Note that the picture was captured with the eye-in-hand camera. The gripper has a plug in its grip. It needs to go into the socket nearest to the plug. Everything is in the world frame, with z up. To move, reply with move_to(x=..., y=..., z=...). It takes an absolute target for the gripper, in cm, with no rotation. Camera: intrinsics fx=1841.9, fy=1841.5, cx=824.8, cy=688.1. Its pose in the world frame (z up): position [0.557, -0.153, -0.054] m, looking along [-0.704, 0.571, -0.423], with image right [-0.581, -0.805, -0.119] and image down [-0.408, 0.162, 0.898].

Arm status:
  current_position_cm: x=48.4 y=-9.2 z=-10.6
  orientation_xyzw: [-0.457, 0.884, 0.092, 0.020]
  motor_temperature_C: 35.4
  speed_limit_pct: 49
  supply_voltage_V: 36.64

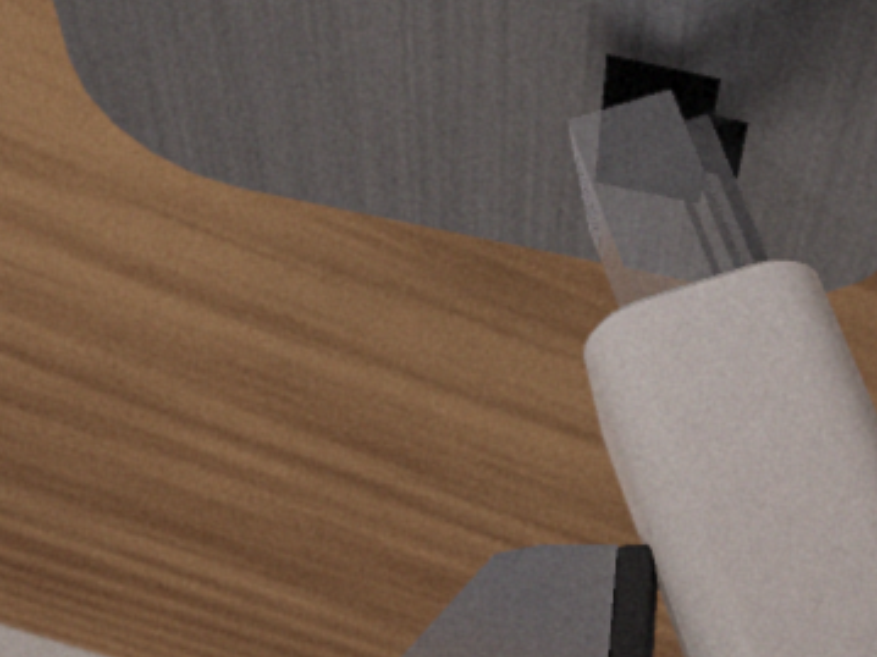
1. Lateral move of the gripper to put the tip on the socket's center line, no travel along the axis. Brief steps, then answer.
Now at x=48.4 y=-9.2 z=-10.6
Move by x=-0.1 y=-0.1 z=0.0
x: 48.4 - 0.1 = 48.3
y: -9.2 - 0.1 = -9.3
z: -10.6 + 0.0 = -10.6
Final answer: move_to(x=48.3, y=-9.3, z=-10.6)
